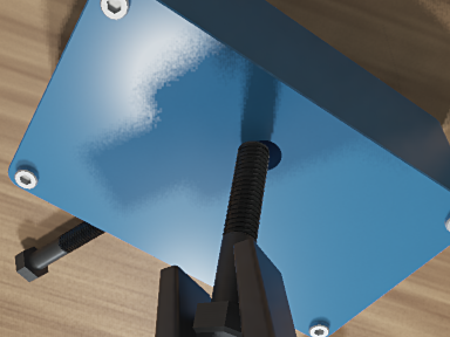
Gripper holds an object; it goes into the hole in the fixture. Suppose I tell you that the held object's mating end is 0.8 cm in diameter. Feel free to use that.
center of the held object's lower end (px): [254, 150]
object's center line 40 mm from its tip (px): [230, 297]
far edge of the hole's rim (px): [263, 171]
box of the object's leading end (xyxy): [238, 140, 269, 160]
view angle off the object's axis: 51 deg
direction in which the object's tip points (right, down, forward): [0.19, -0.86, 0.48]
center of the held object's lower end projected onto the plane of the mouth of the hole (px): [254, 145]

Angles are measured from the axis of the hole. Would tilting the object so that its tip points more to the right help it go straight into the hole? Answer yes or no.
no

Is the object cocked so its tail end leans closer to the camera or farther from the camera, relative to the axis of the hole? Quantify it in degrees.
farther, 19 deg

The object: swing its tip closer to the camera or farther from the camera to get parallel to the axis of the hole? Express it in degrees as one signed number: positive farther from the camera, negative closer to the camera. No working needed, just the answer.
19

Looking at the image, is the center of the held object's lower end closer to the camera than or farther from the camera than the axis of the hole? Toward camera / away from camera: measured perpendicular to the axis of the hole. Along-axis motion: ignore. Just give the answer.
closer

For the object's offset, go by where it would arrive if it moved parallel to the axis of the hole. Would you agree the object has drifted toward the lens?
Yes

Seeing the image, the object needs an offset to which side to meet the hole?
The right
